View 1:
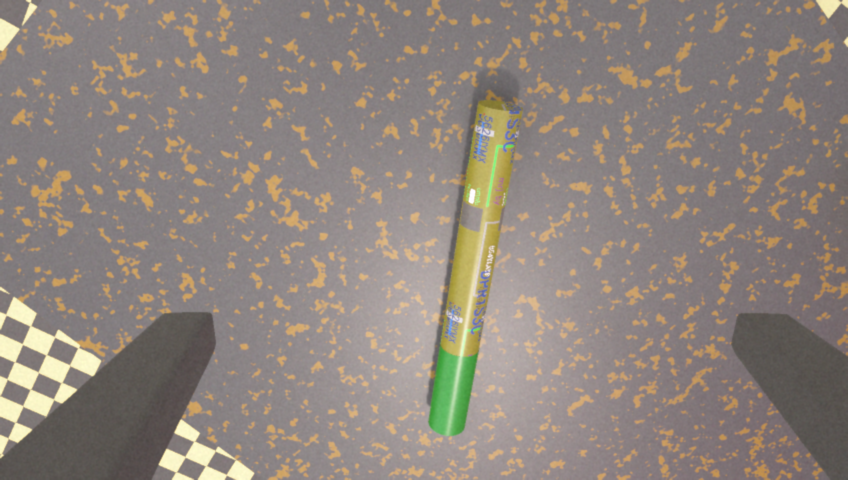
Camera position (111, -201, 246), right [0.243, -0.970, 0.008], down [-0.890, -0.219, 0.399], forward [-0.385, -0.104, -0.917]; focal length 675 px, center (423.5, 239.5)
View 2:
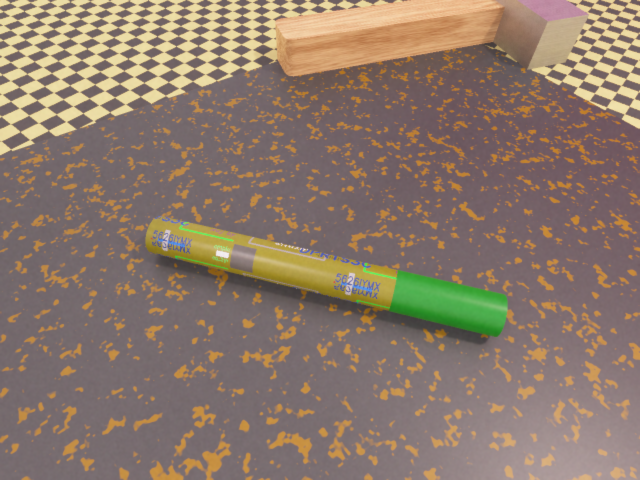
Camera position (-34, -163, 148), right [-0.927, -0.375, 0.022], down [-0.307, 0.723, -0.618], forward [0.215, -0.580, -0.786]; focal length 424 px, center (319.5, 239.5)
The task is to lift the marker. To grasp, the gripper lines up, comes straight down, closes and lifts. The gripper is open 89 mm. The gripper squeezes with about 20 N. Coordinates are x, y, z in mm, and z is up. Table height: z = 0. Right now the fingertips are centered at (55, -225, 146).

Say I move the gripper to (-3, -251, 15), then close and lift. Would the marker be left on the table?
Yes.
